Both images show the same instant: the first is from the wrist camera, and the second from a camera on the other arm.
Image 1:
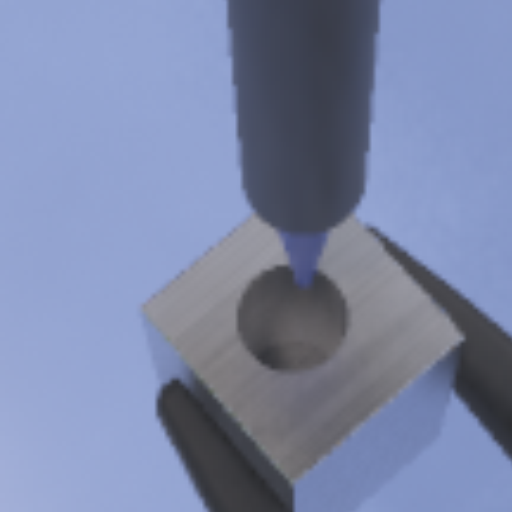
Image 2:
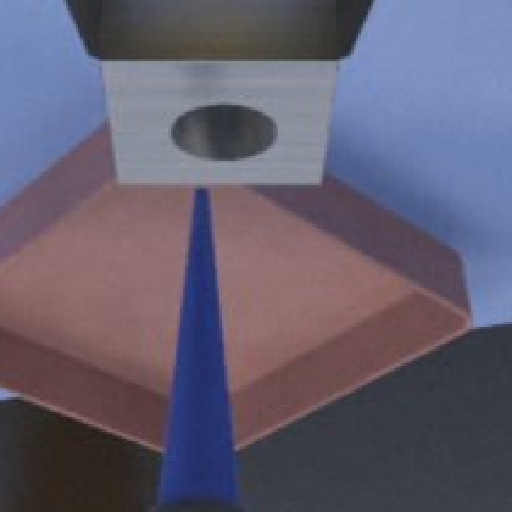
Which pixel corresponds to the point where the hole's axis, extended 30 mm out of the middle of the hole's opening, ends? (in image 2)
(224, 426)
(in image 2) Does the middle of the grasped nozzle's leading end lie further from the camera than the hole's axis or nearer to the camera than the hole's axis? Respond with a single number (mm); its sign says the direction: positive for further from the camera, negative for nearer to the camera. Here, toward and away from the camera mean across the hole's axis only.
0.8
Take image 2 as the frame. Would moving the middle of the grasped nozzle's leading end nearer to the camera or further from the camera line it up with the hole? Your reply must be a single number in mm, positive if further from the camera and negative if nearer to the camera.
-0.8
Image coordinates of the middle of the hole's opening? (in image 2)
(223, 133)
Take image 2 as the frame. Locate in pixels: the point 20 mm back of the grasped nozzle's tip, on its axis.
(199, 386)
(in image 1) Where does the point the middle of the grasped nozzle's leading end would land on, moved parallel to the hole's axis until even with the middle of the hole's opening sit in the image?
(304, 297)
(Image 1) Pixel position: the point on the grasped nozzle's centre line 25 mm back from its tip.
(304, 200)
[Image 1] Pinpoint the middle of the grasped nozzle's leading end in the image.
(304, 280)
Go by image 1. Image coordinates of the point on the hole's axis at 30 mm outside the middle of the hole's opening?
(290, 227)
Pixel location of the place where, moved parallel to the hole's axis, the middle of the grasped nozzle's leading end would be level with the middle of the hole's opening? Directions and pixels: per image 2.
(202, 137)
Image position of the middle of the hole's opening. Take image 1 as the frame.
(292, 317)
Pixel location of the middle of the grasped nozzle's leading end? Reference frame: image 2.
(201, 191)
